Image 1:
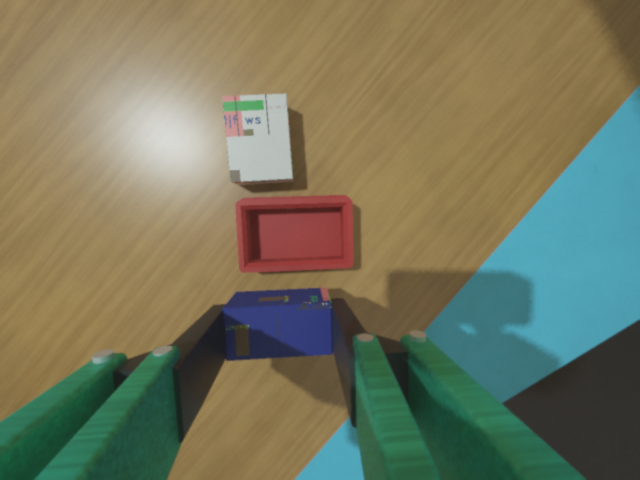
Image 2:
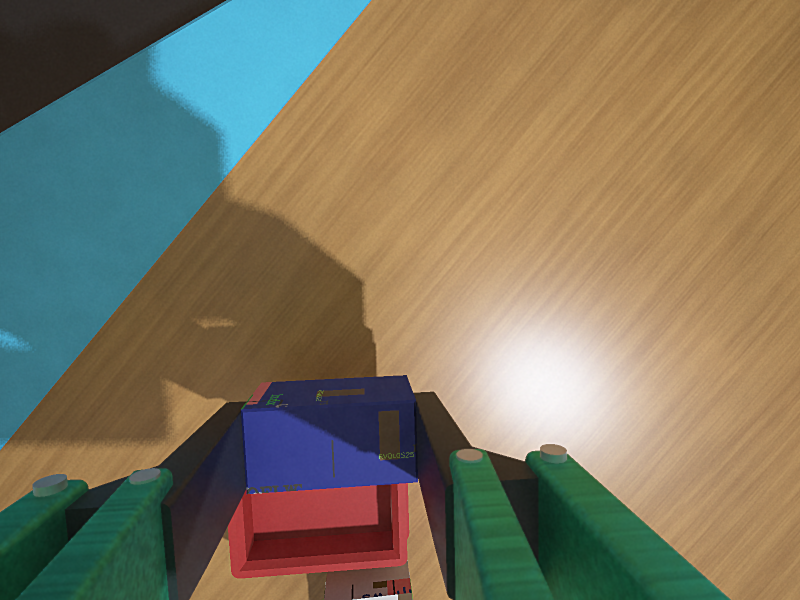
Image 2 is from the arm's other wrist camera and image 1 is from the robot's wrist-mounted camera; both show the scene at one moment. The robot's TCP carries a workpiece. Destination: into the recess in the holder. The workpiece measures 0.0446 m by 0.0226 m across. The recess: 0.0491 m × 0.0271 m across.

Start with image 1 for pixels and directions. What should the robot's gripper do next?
Shift the workpiece 6.8 mm right and 37.9 mm toward the top of the picture. Then push it straight in.
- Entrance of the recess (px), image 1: (295, 235)
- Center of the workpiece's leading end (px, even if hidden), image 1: (282, 311)
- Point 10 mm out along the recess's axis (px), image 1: (295, 236)
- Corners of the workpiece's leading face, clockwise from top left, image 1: (237, 292), (325, 288), (326, 329), (240, 334)
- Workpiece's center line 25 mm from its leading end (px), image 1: (278, 332)
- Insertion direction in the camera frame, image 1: [-0.07, -0.10, 0.99]
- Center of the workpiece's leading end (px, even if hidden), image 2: (336, 413)
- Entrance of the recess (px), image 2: (318, 521)
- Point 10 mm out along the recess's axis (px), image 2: (314, 540)
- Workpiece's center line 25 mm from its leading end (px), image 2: (331, 447)
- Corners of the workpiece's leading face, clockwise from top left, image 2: (264, 383), (404, 376), (406, 441), (268, 450)
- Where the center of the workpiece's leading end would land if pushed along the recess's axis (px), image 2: (337, 408)
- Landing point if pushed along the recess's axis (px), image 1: (283, 308)
